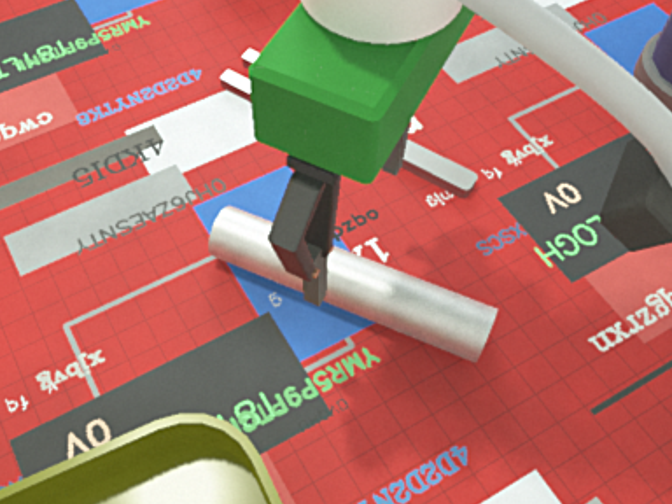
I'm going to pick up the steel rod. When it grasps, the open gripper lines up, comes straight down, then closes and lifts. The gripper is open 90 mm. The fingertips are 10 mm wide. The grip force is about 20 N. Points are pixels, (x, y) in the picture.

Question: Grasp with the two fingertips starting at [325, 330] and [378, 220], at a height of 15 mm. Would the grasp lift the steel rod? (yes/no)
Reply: yes
